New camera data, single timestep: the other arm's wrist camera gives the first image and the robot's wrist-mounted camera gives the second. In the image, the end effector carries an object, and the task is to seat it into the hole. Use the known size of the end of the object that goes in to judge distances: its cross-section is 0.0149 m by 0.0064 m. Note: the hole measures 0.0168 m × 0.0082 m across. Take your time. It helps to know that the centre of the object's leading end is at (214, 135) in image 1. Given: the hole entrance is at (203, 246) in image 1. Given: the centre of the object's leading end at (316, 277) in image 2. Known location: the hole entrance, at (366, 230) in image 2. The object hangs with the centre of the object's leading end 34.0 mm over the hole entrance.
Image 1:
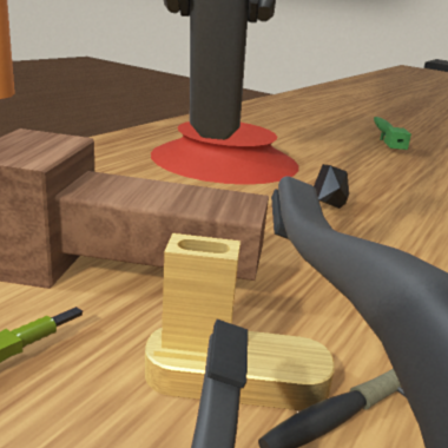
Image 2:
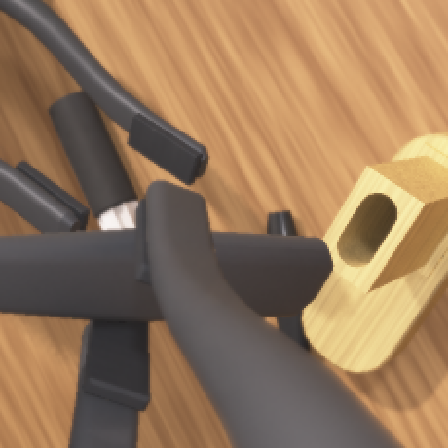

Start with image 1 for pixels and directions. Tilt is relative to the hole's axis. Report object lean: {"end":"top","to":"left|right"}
{"end":"top","to":"left"}
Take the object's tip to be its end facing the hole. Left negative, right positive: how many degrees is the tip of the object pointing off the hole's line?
2°
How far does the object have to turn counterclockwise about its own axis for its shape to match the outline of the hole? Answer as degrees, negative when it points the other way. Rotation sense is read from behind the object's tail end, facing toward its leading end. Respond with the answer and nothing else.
-1
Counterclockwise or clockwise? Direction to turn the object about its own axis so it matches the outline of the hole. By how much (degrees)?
Clockwise, 1°
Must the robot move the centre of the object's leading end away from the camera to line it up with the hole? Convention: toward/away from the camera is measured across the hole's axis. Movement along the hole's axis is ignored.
No
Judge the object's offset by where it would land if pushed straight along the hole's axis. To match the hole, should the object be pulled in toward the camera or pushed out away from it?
Pulled in
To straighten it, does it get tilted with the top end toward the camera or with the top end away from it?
Top away
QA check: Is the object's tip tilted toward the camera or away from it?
The tip is tilted 16° away from the camera.
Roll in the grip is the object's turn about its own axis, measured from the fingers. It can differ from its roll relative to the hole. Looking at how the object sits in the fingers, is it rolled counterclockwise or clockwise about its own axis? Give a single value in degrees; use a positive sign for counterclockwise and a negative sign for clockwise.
-2
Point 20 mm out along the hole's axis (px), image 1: (208, 186)
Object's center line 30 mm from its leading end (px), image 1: (218, 34)
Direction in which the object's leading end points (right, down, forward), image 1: [-0.08, 0.74, 0.67]
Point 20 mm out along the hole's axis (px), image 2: (324, 244)
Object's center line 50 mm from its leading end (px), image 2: (77, 275)
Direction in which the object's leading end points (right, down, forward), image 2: [0.76, 0.04, 0.65]
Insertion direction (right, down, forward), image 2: [0.59, -0.13, 0.80]
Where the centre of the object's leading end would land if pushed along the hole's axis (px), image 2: (390, 248)
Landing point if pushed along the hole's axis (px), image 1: (206, 238)
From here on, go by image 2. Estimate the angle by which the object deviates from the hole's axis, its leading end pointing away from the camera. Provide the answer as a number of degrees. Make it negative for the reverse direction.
-9
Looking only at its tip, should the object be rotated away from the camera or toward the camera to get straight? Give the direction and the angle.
Away from the camera, 9°
